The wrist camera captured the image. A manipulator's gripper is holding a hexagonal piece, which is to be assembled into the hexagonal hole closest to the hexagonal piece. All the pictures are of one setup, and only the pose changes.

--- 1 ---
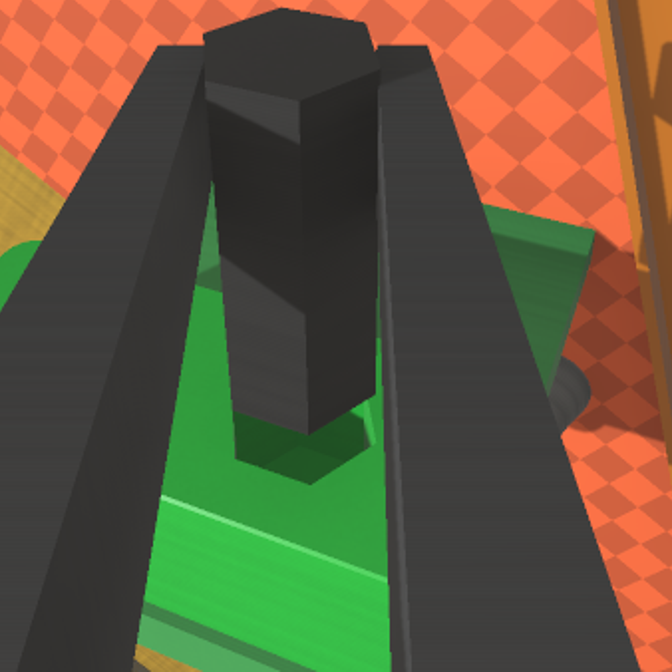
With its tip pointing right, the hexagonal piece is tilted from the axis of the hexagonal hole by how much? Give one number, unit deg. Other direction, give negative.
0

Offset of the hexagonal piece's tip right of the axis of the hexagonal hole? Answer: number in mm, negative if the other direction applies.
0.0

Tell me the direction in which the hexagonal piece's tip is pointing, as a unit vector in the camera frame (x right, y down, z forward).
[0.00, 0.86, 0.51]

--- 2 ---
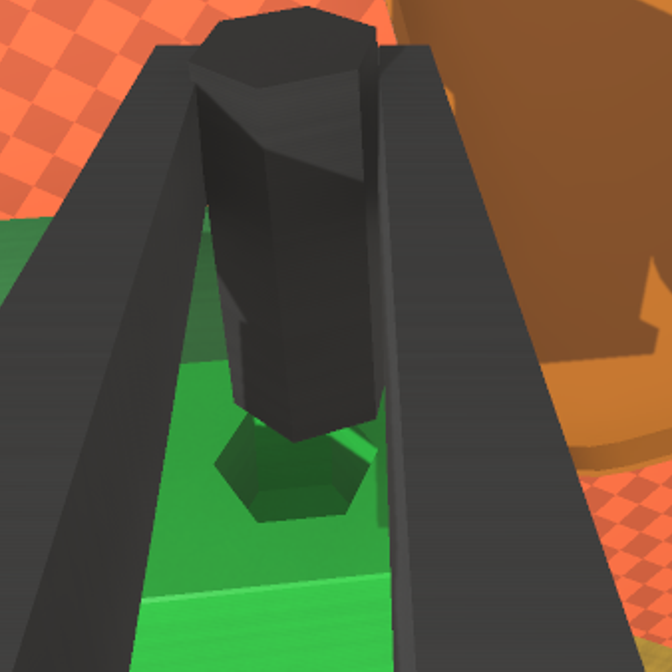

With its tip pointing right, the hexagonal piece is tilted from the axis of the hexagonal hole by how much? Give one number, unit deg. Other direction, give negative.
3

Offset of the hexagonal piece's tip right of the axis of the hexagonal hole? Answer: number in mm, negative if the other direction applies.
2.8

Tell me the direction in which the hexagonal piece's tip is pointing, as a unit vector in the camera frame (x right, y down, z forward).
[0.05, 0.89, 0.46]

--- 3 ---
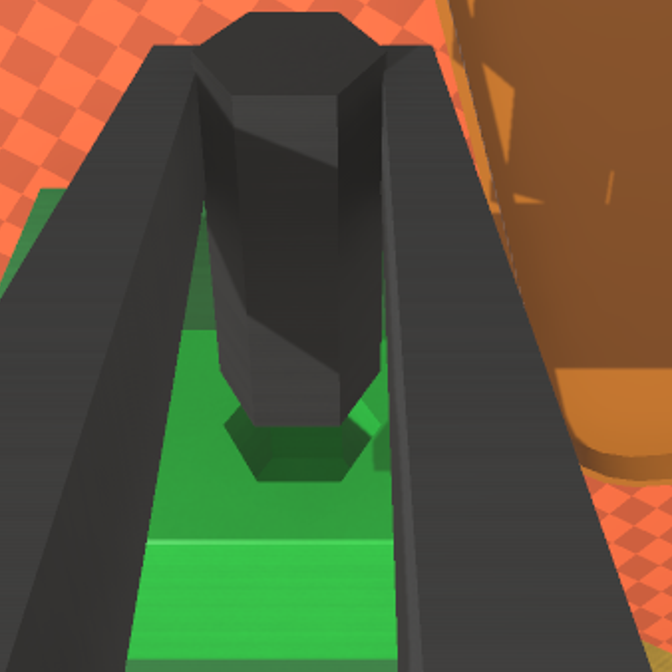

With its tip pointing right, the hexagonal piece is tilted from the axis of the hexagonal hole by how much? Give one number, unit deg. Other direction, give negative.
0

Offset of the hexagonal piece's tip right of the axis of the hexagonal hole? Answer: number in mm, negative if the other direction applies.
0.0

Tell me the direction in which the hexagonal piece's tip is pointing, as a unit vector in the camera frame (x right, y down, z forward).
[0.00, 0.86, 0.51]

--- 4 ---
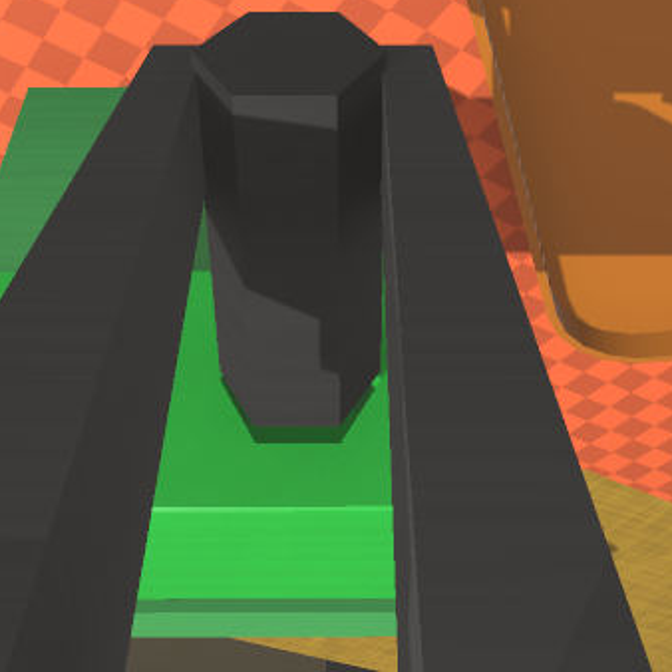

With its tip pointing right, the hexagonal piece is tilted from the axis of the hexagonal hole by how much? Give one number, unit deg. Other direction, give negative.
-1

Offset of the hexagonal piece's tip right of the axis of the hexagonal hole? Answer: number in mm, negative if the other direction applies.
0.0

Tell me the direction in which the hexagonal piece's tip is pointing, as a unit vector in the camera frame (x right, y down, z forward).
[0.00, 0.86, 0.51]
